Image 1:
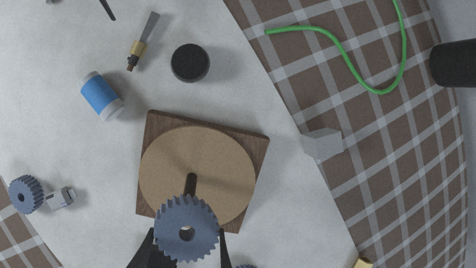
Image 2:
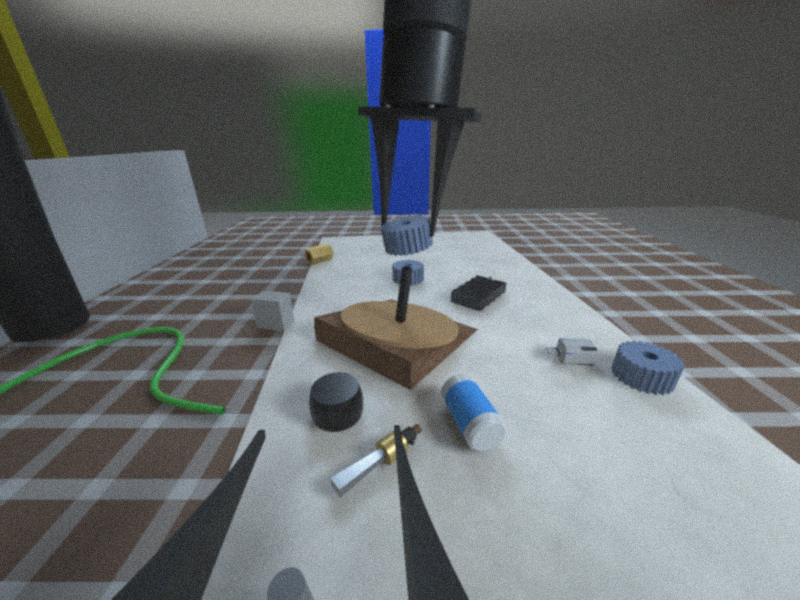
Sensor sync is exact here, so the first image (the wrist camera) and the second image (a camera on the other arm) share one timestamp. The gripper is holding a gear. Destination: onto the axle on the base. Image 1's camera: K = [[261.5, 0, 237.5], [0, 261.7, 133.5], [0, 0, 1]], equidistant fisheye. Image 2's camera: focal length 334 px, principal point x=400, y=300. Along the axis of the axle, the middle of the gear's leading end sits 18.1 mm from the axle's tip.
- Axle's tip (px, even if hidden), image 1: x=186, y=209
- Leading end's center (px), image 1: x=184, y=222
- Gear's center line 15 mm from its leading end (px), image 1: x=186, y=230
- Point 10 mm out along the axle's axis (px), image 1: x=185, y=217
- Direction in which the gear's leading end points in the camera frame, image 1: [-0.27, -0.01, 0.96]
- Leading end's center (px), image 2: x=409, y=246
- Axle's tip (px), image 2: x=407, y=266
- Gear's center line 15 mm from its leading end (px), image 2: x=405, y=229
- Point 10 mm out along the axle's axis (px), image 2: x=408, y=255
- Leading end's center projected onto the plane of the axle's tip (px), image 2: x=406, y=266
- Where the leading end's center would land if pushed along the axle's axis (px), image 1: x=187, y=207
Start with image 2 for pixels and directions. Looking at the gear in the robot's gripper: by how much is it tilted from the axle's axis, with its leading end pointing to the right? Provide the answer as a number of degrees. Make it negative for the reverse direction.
17
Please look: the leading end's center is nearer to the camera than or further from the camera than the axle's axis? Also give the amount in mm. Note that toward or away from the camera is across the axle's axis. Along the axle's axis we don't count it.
2 mm nearer
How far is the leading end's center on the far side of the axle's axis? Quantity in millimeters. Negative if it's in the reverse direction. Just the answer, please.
-2
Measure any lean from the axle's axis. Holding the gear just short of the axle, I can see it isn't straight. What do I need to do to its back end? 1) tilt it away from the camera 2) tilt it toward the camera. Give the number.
1
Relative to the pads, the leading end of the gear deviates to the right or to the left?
Right
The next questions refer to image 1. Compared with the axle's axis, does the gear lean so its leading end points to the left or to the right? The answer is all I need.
Left
